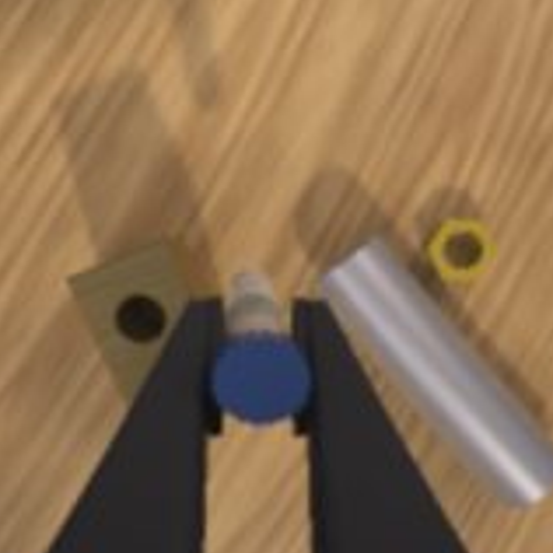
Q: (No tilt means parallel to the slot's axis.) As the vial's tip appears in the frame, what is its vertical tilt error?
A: Tip tilted up
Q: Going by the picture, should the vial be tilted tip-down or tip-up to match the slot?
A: tip-down
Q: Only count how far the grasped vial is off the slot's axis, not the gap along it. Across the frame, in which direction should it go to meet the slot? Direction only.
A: left
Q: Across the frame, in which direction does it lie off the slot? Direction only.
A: right
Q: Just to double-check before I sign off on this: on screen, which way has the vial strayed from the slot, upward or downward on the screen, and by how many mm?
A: Upward, 8 mm
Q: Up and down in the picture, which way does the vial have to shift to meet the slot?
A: Down
